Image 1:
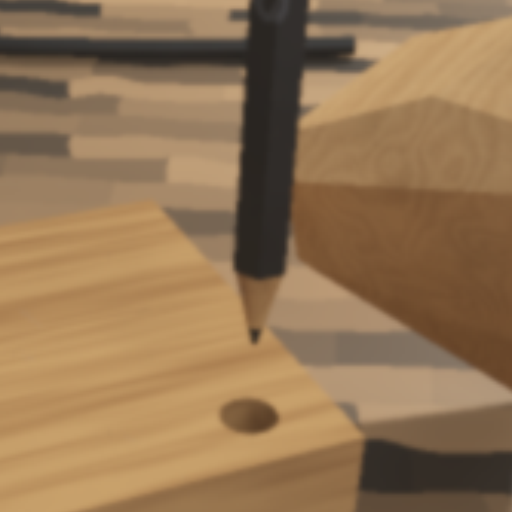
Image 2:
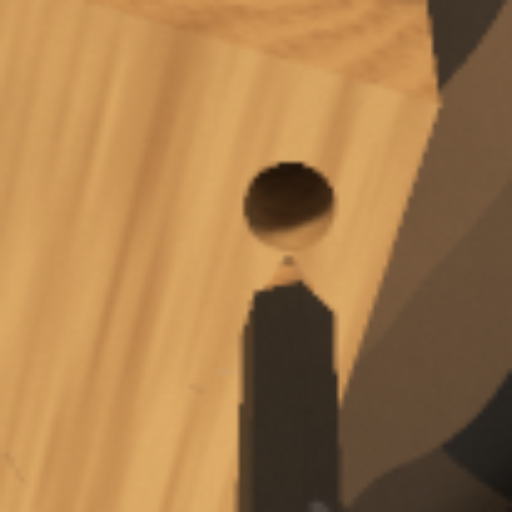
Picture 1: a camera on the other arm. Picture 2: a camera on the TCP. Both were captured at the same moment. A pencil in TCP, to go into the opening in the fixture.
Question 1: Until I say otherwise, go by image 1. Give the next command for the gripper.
It's lined up and straight, so push it straight in.
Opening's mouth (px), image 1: (248, 415)
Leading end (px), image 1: (254, 343)
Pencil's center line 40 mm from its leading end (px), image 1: (277, 35)
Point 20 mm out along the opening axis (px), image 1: (258, 282)
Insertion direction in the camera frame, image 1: [-0.03, 0.84, 0.53]
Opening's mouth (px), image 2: (289, 207)
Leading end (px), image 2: (288, 261)
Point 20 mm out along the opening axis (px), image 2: (289, 312)
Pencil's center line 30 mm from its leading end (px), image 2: (288, 441)
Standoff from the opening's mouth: 11.0 mm
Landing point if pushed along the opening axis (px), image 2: (288, 205)
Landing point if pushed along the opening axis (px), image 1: (248, 415)
